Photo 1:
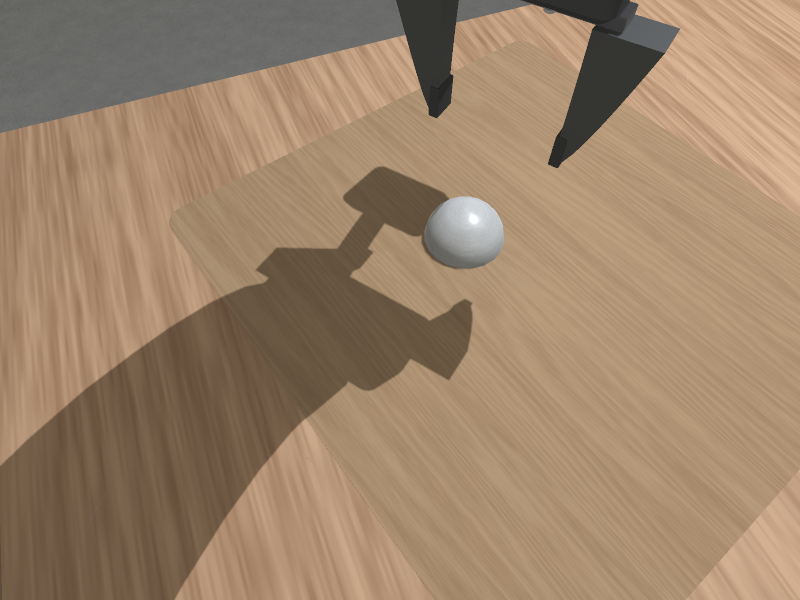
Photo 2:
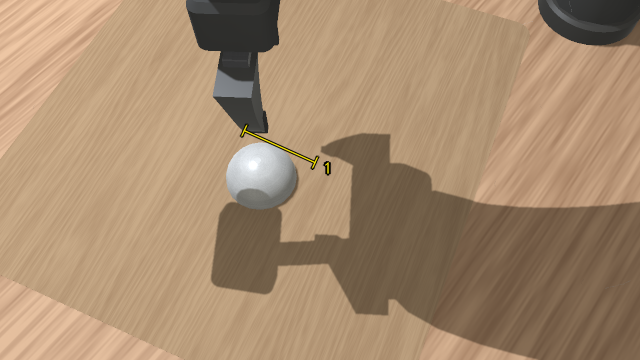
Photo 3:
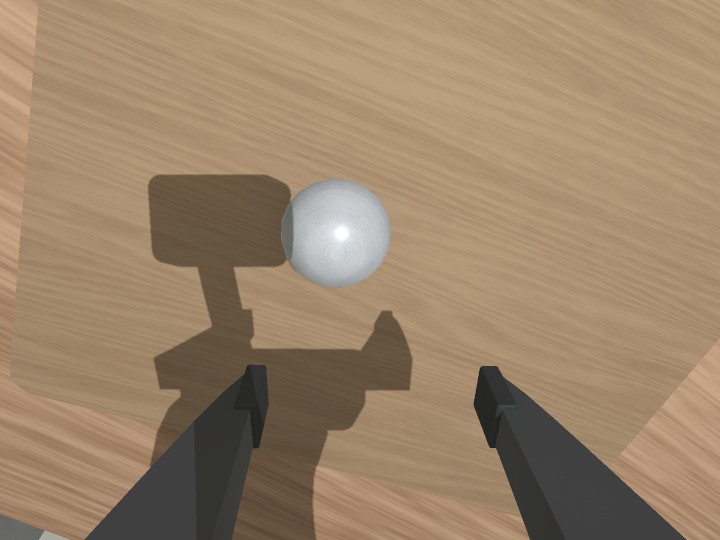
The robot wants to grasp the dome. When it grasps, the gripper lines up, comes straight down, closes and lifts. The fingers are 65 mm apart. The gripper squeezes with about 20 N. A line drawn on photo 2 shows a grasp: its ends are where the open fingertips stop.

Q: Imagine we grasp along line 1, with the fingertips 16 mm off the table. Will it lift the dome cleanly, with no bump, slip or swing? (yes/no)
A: no
